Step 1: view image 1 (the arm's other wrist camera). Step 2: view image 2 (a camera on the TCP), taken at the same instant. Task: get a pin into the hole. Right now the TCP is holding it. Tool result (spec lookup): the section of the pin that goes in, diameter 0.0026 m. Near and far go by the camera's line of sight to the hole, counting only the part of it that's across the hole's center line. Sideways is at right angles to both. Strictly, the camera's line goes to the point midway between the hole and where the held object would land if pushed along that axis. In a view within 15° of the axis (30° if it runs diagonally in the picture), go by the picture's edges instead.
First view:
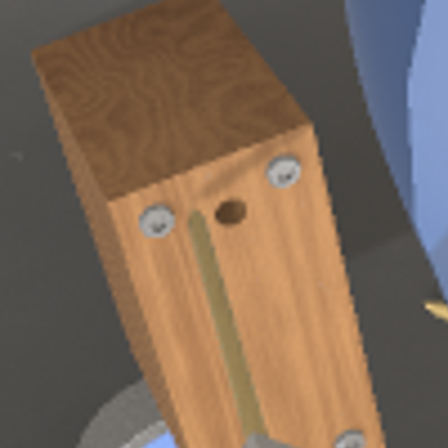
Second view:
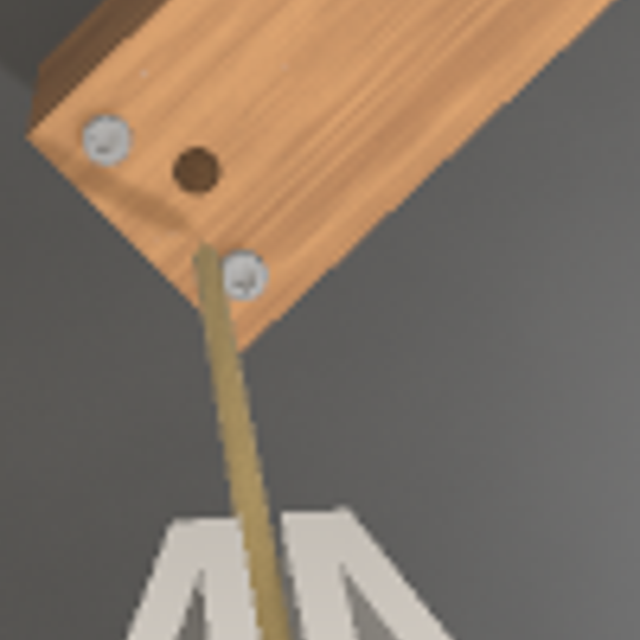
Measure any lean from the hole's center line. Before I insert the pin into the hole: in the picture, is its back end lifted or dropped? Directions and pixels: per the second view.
Dropped
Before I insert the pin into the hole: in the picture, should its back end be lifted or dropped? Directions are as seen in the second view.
Lifted
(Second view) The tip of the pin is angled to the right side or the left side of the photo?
It is angled to the left side.
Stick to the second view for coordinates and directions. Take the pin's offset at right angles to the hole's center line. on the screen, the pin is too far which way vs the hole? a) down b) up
a
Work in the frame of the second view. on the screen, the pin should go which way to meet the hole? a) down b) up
b
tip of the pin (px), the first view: (192, 208)
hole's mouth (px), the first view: (231, 212)
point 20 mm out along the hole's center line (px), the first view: (284, 298)
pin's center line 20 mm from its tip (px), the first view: (215, 290)
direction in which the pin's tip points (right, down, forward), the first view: [-0.11, -0.44, 0.89]
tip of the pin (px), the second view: (203, 242)
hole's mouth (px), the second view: (196, 171)
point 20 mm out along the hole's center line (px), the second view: (205, 219)
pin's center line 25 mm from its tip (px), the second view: (225, 366)
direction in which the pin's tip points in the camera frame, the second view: [-0.02, -0.32, 0.95]
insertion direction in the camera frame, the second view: [0.02, -0.13, 0.99]
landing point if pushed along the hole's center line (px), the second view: (203, 239)
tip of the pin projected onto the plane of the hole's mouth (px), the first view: (189, 203)
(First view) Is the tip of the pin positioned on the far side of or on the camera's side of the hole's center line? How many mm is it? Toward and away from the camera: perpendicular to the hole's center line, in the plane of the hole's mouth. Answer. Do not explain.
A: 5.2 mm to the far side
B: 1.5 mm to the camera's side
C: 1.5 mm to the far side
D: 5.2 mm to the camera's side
D
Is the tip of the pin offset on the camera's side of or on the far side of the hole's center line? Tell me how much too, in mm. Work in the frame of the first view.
5.2 mm to the camera's side
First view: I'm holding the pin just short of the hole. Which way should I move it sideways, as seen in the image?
Right.
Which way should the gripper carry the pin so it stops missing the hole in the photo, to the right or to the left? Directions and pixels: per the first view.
It should carry it to the right.
